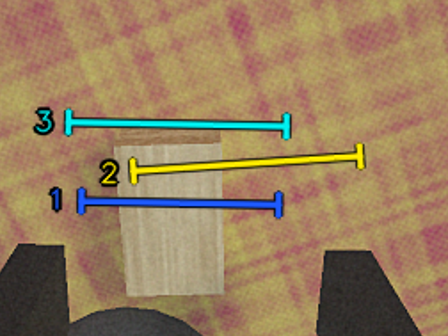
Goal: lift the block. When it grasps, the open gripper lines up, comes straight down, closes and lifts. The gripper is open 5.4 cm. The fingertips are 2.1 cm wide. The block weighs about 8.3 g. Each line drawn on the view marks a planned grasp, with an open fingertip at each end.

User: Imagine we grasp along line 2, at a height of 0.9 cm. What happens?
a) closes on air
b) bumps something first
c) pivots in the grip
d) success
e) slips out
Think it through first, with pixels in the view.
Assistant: Open fingertips: (133, 171) and (360, 156)
Way in: a finger hits the block at (119, 213).
Answer: b
